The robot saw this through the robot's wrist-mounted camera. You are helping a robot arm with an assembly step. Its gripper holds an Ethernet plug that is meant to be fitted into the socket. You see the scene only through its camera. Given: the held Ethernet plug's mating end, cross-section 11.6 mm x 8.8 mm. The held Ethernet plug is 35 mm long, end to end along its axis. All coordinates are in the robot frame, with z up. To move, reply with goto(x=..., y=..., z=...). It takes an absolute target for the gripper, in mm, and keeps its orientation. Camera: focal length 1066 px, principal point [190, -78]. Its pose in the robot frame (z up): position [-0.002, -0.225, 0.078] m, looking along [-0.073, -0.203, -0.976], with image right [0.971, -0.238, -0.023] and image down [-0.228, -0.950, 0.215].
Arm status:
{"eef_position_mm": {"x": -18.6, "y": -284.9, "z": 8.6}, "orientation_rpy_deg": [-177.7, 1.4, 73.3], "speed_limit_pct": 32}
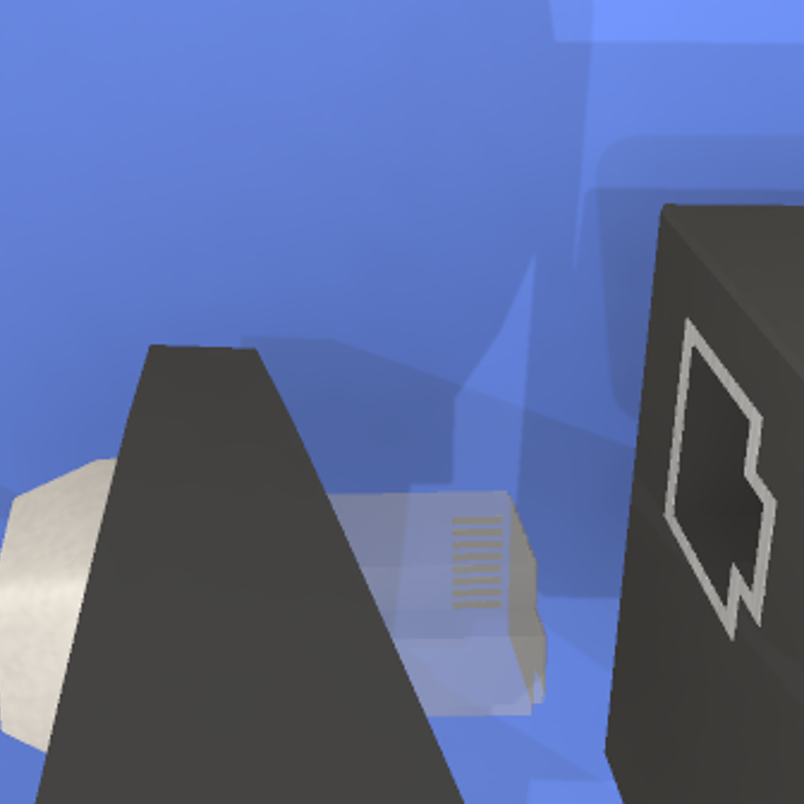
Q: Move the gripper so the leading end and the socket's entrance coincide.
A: goto(x=-7.0, y=-271.4, z=15.3)
